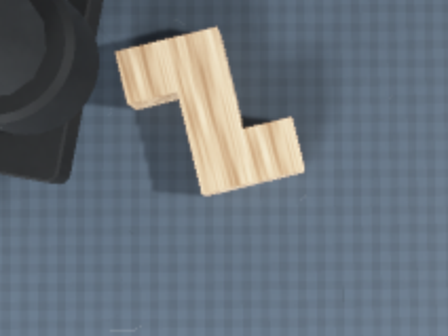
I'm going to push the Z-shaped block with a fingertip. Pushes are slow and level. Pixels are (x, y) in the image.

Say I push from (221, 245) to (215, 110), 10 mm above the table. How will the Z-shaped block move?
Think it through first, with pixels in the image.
In the image, it goes mostly up.
The center of mass is at (212, 113).
The push's line passes through the center of mass.
Pushing up, through the center of mass, slides it with almost no turn.
Answer: It slides along with almost no turn.
